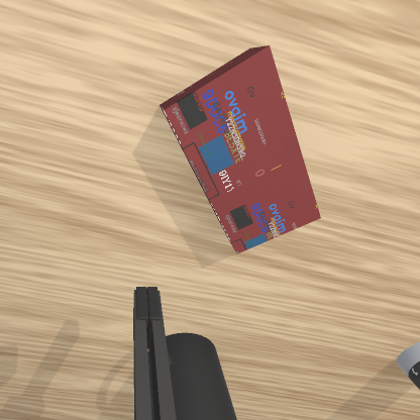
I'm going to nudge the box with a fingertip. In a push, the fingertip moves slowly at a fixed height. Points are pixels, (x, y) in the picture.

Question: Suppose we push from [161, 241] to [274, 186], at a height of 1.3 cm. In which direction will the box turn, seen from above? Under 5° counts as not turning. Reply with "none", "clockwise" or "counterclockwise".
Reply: counterclockwise

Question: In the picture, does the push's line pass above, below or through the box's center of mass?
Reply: Below it

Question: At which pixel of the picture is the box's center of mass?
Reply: [242, 163]
